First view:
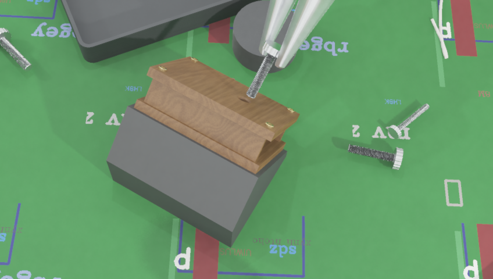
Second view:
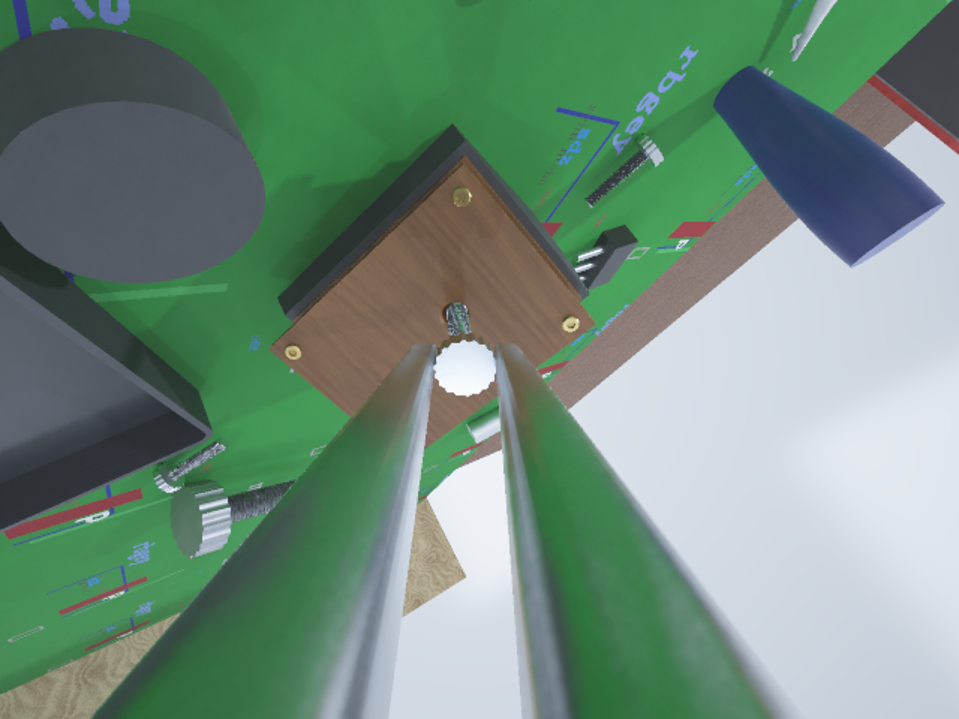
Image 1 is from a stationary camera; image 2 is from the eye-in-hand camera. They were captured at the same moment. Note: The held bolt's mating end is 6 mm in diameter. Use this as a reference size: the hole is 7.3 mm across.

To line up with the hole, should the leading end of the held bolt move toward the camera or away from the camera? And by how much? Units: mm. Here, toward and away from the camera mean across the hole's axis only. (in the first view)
toward, 0.7 mm
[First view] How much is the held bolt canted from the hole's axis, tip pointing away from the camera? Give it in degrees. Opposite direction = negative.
4
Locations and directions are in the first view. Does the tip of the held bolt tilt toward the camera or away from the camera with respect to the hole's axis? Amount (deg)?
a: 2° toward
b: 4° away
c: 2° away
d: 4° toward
b
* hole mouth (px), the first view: x=244, y=99
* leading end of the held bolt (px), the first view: x=250, y=95
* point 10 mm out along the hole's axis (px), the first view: x=250, y=84
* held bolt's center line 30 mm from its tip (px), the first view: x=273, y=51
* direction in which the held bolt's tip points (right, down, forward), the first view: [-0.44, 0.81, 0.39]
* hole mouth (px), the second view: x=454, y=315
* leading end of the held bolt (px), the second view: x=456, y=311
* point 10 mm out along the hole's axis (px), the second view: x=452, y=329
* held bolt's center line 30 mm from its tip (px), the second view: x=464, y=361
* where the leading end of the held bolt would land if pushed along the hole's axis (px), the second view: x=457, y=307
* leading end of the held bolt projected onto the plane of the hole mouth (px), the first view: x=248, y=100
